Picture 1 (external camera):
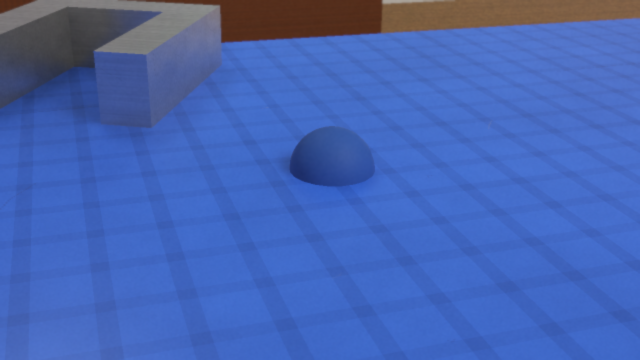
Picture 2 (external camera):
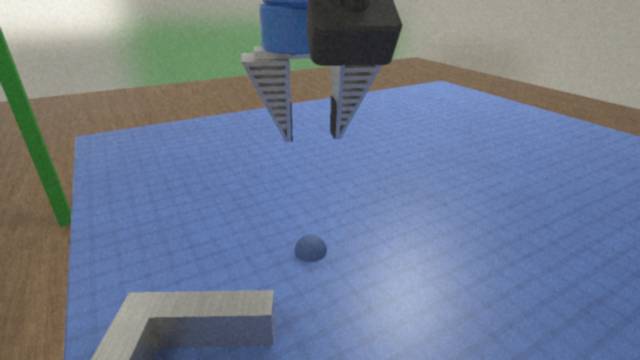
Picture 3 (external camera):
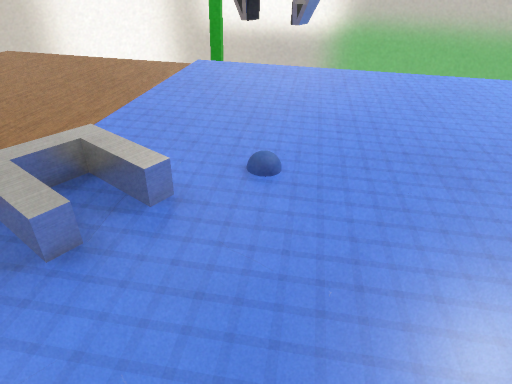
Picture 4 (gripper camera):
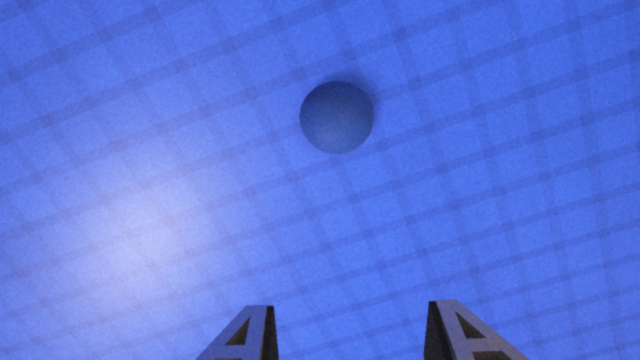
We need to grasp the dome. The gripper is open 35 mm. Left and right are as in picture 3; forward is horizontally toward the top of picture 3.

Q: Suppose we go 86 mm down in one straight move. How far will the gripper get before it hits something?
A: All the way
